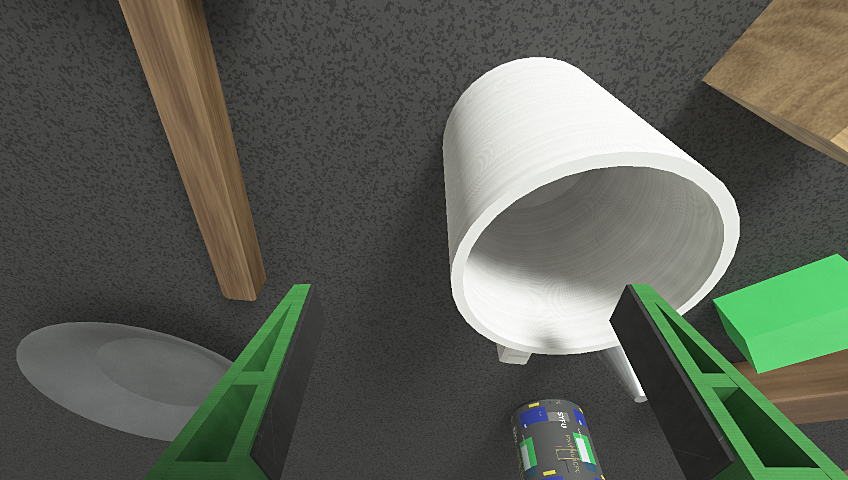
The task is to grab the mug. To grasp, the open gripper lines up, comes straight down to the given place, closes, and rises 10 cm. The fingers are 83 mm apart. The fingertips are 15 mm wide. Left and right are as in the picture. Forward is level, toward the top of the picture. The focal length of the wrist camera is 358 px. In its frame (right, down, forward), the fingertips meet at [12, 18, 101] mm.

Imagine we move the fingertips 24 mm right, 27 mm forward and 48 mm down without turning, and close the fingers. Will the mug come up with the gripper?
No

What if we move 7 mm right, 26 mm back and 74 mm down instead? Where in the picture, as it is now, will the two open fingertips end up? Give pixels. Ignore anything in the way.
[379, 223] and [550, 222]

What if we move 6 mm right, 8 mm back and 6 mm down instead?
[351, 306] and [621, 306]

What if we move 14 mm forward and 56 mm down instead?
[349, 165] and [568, 163]

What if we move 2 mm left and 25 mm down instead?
[333, 246] and [581, 245]

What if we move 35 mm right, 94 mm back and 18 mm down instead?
[436, 405] and [608, 406]
